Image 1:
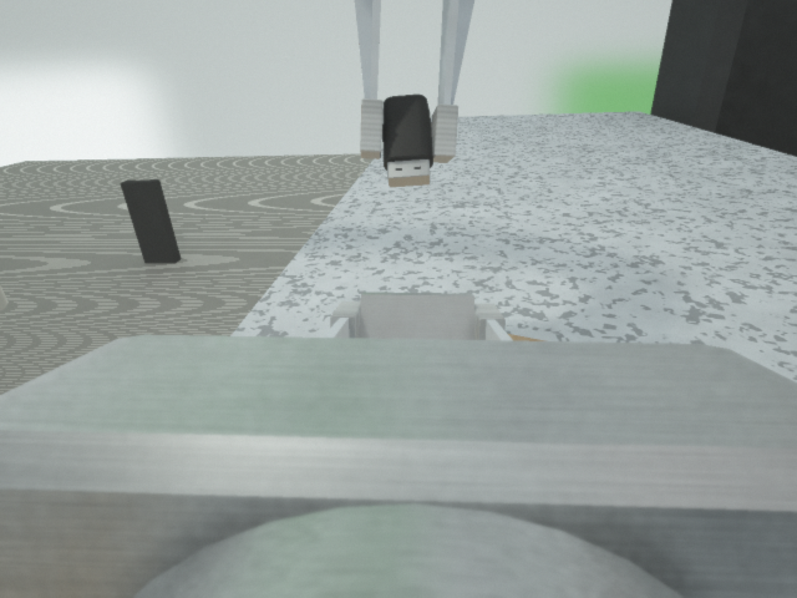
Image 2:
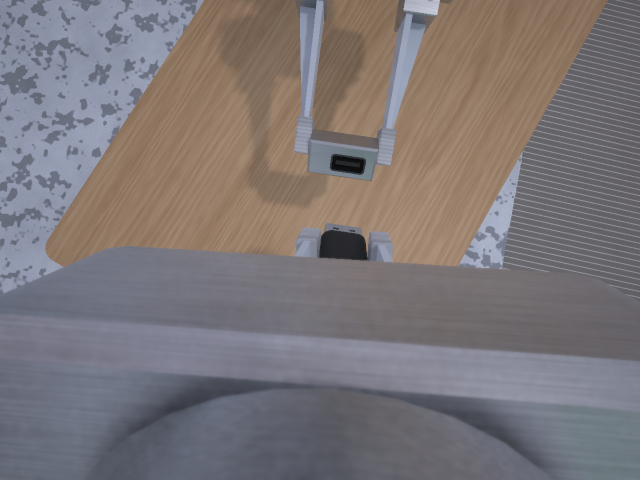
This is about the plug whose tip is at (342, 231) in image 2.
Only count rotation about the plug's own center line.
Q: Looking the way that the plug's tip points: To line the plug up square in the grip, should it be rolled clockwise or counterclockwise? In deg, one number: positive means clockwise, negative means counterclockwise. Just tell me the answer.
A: -9

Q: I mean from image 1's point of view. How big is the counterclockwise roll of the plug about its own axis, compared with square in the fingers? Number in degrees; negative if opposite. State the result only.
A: 9
